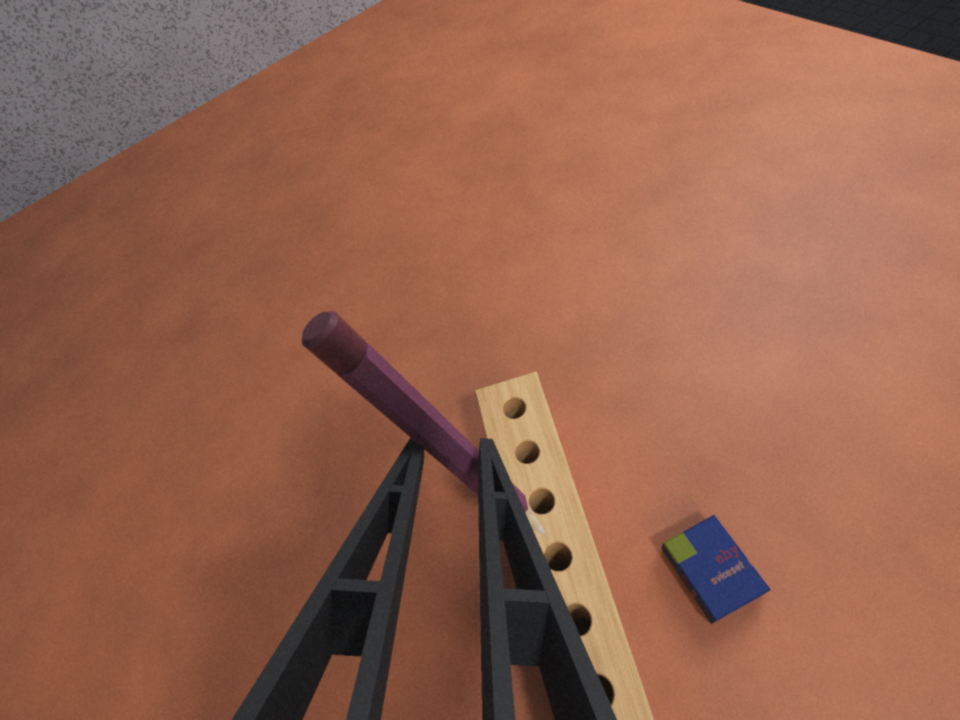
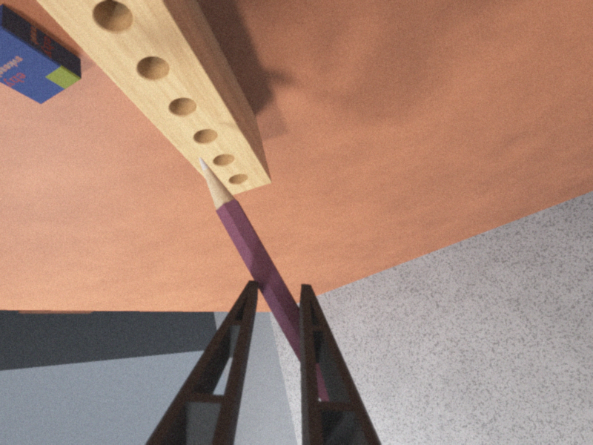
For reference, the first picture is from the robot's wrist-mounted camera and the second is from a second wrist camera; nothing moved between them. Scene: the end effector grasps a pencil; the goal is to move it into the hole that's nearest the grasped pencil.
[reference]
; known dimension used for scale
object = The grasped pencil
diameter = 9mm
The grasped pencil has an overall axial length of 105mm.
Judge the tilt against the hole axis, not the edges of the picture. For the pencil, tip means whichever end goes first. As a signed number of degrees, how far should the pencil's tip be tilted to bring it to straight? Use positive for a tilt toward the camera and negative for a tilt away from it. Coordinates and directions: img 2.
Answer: -7°
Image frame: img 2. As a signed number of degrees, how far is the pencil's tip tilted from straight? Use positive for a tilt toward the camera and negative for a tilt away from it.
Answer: +7°
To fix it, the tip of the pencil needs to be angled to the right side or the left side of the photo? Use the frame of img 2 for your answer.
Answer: It needs to be angled to the right side.
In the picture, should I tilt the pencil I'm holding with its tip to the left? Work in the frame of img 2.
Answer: No
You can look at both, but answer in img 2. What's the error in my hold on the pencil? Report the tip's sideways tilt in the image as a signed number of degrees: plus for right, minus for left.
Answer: -18°
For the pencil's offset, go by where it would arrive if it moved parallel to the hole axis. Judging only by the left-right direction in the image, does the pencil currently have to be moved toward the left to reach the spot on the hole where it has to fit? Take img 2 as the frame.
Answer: Yes
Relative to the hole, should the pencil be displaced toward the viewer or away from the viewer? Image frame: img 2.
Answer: Toward the viewer
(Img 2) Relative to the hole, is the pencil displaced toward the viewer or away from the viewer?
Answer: Away from the viewer
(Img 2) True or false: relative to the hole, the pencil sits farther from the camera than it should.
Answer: True
